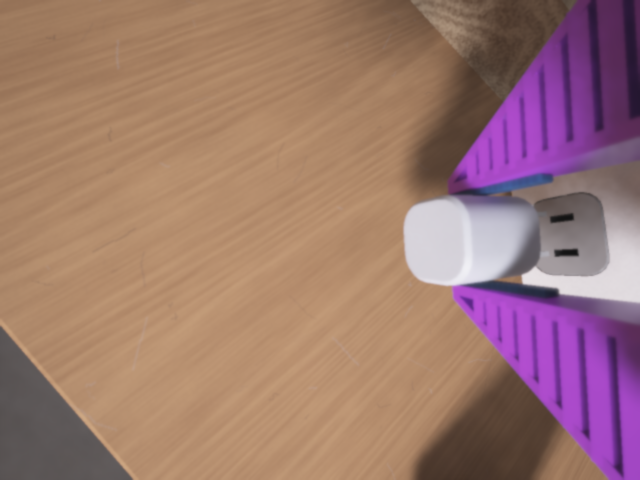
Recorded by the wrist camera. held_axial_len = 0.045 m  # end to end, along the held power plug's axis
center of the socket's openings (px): x=563, y=235
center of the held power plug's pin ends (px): x=537, y=234
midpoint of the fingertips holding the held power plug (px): x=455, y=239
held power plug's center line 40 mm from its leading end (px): x=444, y=240
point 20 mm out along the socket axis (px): x=526, y=237
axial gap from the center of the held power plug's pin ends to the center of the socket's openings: 19.5 mm
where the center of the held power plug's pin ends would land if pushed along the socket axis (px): x=574, y=232
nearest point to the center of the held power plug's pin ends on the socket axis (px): x=527, y=237
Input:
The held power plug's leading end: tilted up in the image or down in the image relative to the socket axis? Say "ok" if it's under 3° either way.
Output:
ok
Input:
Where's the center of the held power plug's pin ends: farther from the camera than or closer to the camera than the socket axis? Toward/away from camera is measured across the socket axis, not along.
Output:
closer
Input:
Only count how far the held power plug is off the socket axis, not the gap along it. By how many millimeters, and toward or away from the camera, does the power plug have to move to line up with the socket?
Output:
3.4 mm away from the camera.
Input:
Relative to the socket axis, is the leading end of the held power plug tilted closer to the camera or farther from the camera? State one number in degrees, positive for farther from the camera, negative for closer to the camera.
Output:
+1
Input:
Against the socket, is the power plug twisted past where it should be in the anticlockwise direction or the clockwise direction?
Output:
clockwise
